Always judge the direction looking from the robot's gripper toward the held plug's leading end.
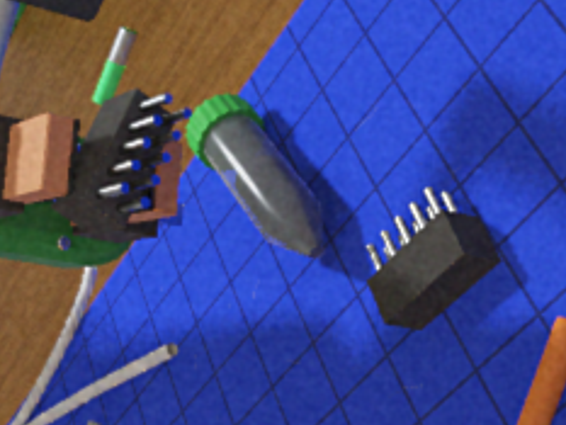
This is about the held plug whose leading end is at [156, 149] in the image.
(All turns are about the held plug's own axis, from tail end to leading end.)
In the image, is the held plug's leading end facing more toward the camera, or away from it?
Toward
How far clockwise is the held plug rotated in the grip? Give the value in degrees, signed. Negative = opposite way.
-23
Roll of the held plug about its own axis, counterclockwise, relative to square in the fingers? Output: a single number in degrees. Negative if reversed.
23
